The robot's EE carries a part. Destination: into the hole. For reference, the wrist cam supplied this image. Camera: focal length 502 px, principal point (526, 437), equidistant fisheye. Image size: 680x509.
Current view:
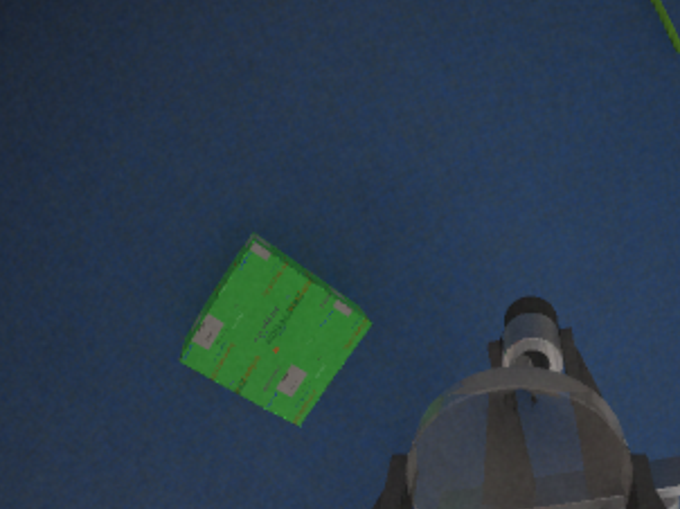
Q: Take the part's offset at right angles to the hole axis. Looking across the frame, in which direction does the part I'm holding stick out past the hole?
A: To the left.

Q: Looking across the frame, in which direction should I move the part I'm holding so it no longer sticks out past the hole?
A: To the right.

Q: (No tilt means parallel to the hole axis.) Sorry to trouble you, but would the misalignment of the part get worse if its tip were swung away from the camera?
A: Yes
